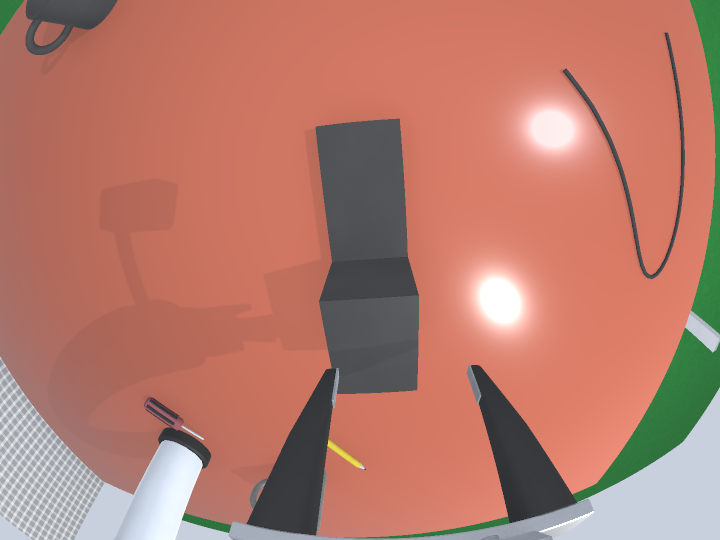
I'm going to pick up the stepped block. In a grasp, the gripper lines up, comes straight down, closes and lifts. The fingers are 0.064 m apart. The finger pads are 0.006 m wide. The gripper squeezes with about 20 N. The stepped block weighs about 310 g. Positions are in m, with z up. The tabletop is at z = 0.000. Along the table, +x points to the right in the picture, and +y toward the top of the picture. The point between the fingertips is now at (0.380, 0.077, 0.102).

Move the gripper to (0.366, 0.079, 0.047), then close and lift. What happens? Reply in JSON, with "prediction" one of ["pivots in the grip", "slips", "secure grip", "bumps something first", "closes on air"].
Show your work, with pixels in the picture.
Open fingertips: (324, 310) and (424, 309)
Their height above the table: 0.047 m
Way in: clear.
The fingers overlap it by 0.022 m from their tips.
Width at the pads: 0.054 m
Once gripped, the pads press on it head-on.
Weight: about 310 g
Center of mass: (371, 296), 0.001 m horizontally from the middle of where it's gripped
The pads can hold that.
Answer: {"prediction": "secure grip"}
